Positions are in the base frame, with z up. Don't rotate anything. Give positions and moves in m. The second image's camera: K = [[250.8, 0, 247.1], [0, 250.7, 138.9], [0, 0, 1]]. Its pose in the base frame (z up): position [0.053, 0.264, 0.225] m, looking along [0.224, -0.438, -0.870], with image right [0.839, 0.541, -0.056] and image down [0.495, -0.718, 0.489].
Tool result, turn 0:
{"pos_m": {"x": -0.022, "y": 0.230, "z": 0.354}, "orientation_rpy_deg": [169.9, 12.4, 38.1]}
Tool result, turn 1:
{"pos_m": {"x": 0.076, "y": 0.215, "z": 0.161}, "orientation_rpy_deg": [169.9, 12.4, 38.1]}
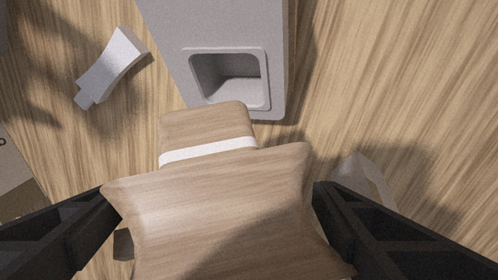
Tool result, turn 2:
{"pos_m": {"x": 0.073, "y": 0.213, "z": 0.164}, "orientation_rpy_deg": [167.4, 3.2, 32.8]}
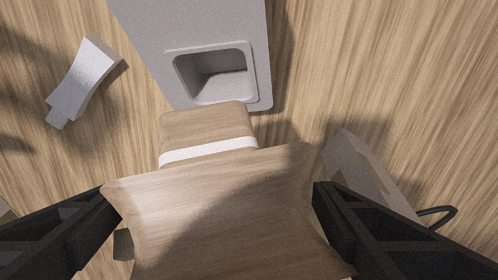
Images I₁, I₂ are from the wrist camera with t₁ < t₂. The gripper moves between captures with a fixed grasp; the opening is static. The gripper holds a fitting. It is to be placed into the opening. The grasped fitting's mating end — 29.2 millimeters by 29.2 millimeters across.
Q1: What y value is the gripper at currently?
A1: 0.213 m
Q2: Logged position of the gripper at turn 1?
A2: {"x": 0.076, "y": 0.215, "z": 0.161}
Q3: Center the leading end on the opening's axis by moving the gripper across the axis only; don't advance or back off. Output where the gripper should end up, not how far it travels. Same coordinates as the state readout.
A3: {"x": 0.077, "y": 0.208, "z": 0.161}
